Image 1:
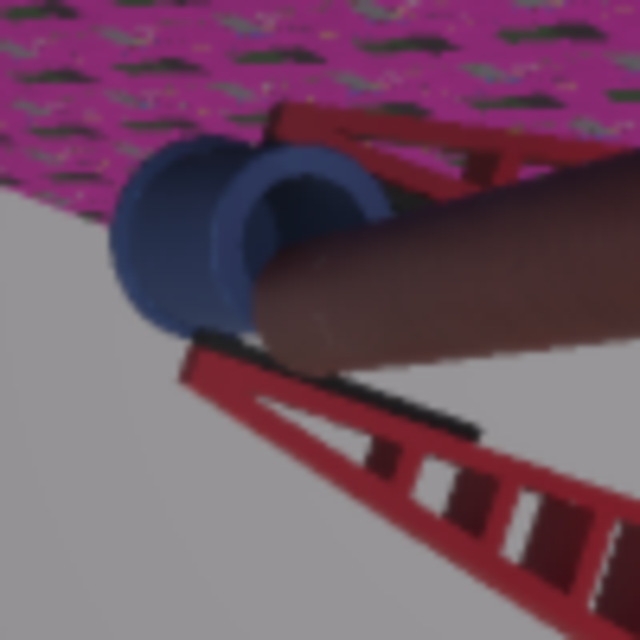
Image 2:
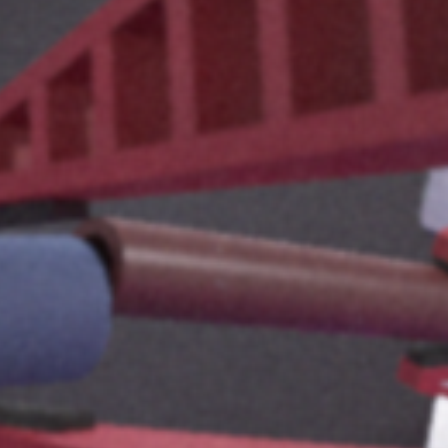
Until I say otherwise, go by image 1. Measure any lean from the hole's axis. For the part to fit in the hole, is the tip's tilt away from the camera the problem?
Yes
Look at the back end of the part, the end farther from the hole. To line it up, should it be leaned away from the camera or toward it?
Away
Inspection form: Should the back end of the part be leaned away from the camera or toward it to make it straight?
The back end should be leaned 2° away from the camera.
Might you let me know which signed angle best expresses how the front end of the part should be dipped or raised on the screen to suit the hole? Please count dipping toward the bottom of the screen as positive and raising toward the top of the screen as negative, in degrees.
-6°
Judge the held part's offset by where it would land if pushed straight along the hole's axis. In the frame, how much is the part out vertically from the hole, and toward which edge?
6 mm, toward the bottom edge
